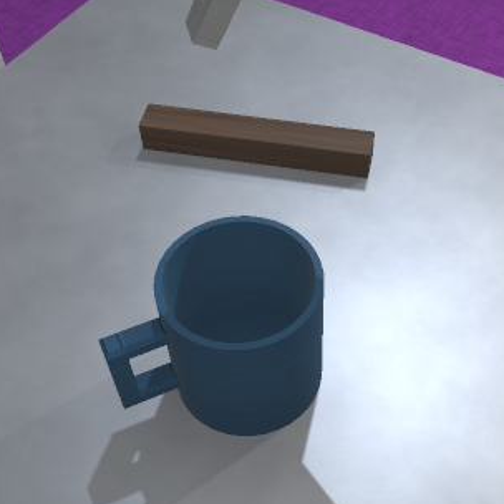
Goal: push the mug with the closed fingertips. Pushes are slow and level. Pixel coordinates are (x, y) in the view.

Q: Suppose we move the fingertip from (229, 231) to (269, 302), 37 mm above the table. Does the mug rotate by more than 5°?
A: Yes.
